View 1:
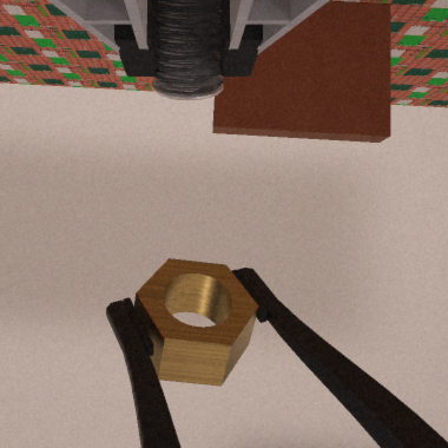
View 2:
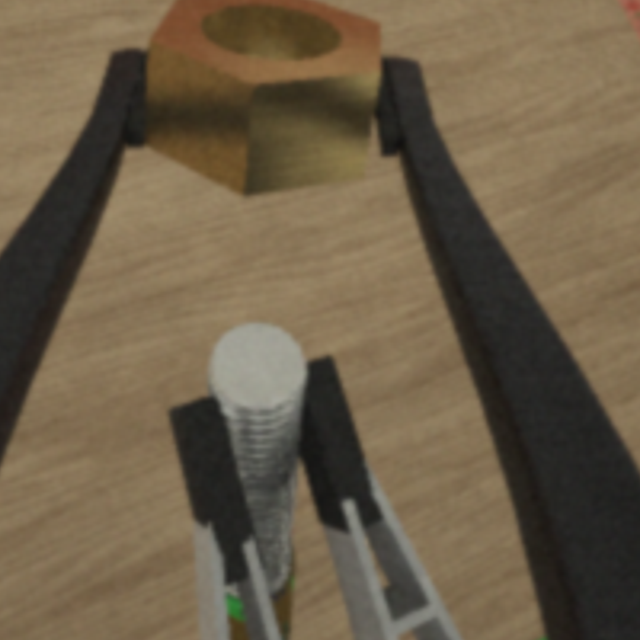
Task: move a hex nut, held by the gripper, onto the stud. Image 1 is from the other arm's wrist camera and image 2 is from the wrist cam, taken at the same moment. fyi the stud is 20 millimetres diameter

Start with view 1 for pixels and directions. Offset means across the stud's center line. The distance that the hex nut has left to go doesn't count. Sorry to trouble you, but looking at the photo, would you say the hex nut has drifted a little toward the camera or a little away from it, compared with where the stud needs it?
toward

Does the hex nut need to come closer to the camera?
No.

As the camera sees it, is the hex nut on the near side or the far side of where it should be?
the near side

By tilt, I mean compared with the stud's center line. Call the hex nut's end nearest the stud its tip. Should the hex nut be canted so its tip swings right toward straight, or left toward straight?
Left

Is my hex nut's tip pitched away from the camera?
No.

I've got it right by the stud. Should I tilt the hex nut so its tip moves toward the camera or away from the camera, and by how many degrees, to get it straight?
Tip away from the camera, 8.6°

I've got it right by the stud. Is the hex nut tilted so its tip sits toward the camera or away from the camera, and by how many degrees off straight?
Tip toward the camera, 8.6°

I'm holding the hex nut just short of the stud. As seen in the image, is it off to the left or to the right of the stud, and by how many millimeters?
To the right, 3.0 mm

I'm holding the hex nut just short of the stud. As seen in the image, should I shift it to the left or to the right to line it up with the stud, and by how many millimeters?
To the left, 3.0 mm

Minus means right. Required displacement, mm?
3.0 mm
